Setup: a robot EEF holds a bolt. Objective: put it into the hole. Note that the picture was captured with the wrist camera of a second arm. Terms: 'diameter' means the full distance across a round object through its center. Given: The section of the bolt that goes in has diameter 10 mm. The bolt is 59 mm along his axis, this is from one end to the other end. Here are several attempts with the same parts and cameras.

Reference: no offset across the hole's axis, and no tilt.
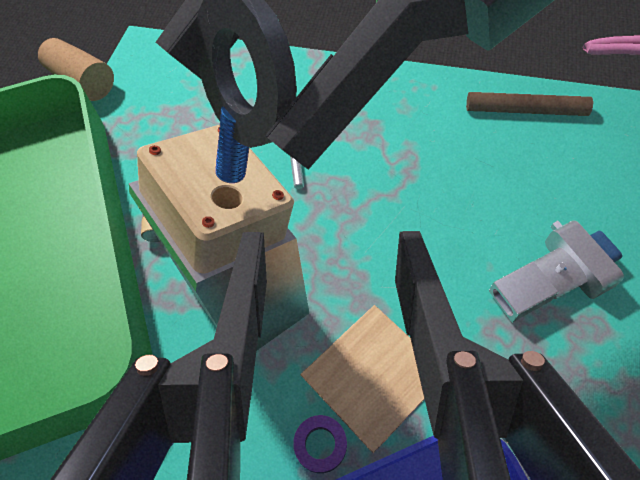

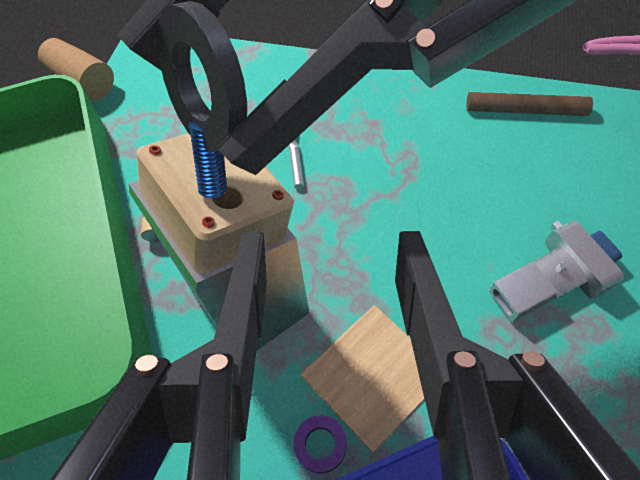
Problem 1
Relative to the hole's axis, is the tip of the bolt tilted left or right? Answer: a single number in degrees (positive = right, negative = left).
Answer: +9

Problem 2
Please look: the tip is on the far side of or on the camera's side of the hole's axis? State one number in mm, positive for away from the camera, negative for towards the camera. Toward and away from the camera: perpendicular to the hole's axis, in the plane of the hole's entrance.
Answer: -0.3

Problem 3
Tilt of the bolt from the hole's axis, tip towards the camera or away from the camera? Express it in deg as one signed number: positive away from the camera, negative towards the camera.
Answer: -10

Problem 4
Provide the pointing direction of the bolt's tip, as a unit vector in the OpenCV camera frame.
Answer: [-0.04, 0.77, 0.64]

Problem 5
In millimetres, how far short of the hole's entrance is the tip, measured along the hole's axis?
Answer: 2.7 mm

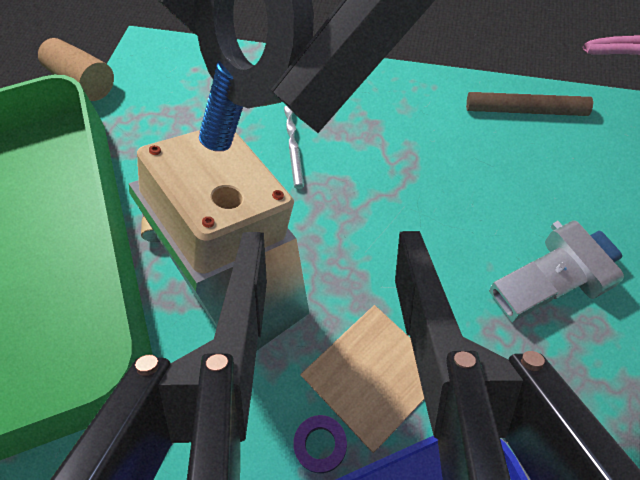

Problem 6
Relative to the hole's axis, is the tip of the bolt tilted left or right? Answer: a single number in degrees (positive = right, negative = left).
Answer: -8

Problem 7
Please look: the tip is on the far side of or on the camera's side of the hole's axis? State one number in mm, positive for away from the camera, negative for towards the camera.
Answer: -4.8

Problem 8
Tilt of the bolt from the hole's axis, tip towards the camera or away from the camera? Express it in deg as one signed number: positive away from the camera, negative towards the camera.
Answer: -2

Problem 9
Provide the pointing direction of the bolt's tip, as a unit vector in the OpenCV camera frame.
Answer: [-0.35, 0.64, 0.68]

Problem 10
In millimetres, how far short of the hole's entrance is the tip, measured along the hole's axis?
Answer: 28.0 mm
